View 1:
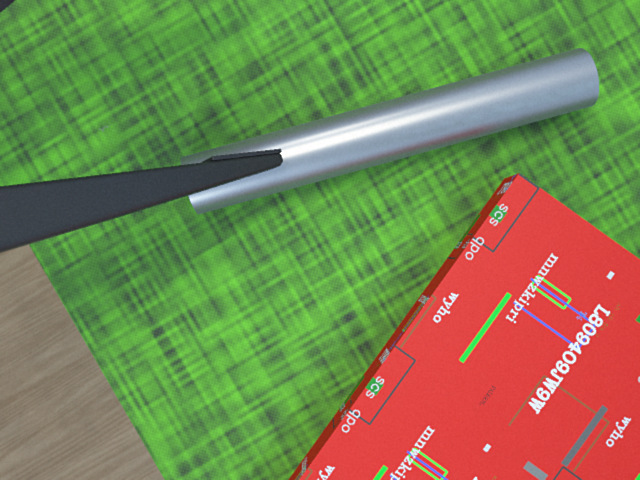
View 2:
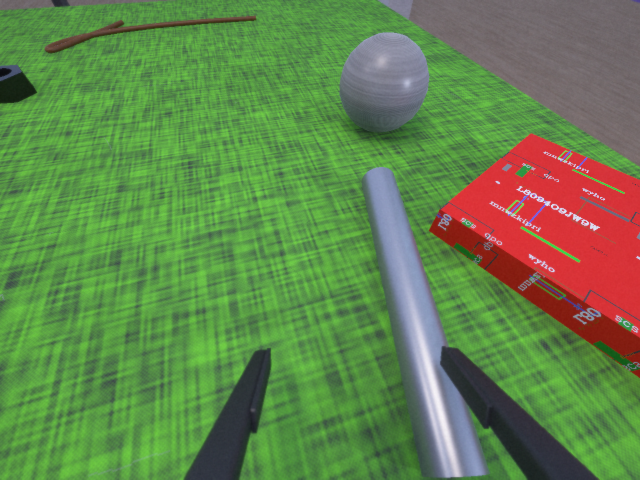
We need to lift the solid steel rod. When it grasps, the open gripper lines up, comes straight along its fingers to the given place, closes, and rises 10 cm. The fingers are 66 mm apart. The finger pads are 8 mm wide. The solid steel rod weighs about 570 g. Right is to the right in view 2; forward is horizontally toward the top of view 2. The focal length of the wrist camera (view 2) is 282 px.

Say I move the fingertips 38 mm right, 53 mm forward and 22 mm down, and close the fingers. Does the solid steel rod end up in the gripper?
Yes
